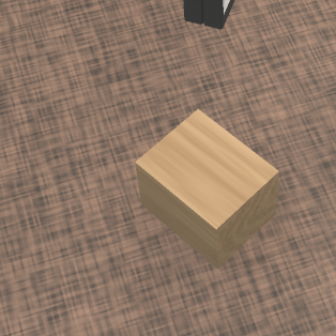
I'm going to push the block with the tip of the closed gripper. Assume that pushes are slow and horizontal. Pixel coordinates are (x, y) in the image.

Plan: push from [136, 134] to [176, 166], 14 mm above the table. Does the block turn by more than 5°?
No
